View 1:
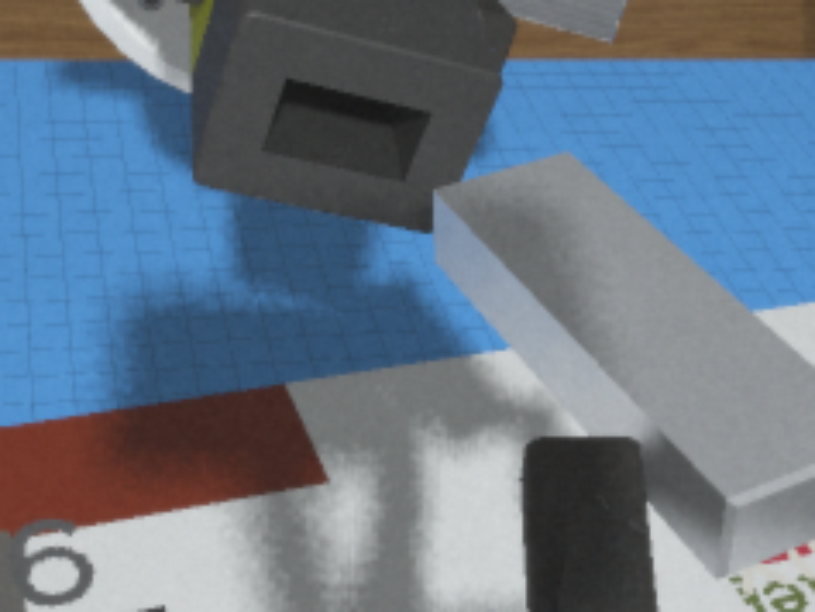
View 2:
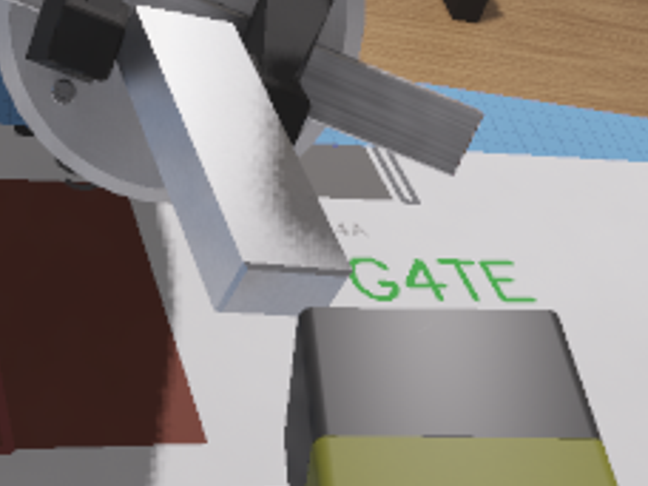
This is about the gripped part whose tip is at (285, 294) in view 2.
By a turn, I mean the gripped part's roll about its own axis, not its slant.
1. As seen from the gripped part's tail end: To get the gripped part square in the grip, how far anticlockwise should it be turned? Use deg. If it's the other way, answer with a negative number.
-2.2
